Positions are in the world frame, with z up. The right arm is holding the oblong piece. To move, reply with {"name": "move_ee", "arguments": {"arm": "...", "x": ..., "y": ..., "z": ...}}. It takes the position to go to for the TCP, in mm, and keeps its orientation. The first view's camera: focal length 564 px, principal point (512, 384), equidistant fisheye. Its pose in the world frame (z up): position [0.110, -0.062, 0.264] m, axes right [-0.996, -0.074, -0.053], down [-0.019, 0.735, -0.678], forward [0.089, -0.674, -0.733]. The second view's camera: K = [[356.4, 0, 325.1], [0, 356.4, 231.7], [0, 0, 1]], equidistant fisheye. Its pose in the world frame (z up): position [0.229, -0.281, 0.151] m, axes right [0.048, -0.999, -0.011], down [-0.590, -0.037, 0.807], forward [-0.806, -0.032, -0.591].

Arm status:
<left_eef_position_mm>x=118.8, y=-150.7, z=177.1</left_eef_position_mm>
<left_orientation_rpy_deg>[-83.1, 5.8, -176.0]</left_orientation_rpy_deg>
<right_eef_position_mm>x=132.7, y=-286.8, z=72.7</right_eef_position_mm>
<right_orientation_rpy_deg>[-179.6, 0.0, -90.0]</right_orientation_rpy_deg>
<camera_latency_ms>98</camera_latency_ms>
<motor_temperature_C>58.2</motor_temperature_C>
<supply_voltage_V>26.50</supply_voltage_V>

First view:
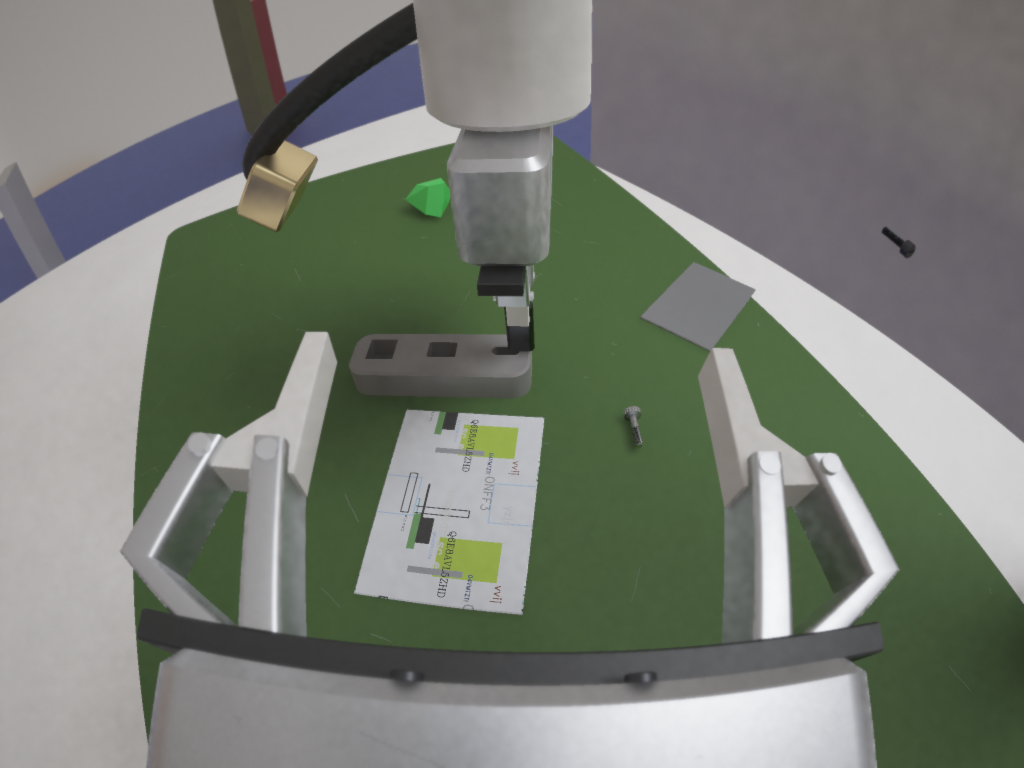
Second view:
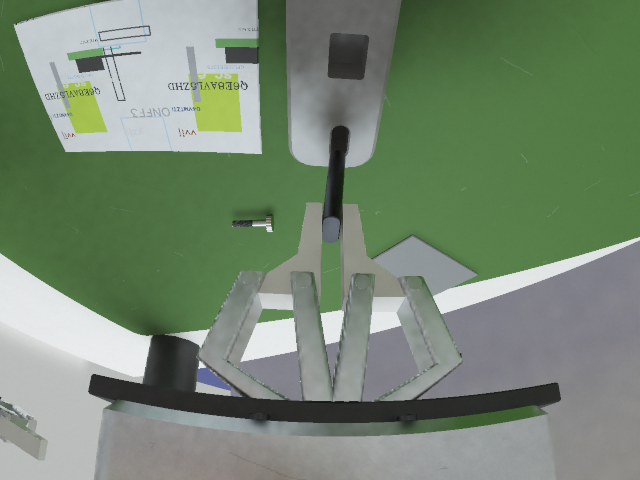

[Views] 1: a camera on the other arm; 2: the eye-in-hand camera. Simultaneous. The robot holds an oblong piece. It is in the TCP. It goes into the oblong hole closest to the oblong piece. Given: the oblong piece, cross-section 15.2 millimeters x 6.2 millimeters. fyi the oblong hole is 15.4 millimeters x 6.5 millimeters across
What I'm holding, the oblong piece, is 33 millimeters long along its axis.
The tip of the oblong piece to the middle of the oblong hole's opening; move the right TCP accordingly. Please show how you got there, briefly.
Now at x=132.7, y=-286.8, z=72.7
Move by x=9.0, y=-0.4, z=-2.6
x: 132.7 + 9.0 = 141.7
y: -286.8 - 0.4 = -287.2
z: 72.7 - 2.6 = 70.1
Answer: {"name": "move_ee", "arguments": {"arm": "right", "x": 141.7, "y": -287.2, "z": 70.1}}
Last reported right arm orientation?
[-179.6, 0.0, -90.0]
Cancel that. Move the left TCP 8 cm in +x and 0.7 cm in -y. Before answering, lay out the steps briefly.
Now at x=118.8, y=-150.7, z=177.1
Move by x=80.0, y=-7.0, z=0.0
x: 118.8 + 80.0 = 198.8
y: -150.7 - 7.0 = -157.7
z: 177.1 + 0.0 = 177.1
Answer: {"name": "move_ee", "arguments": {"arm": "left", "x": 198.8, "y": -157.7, "z": 177.1}}
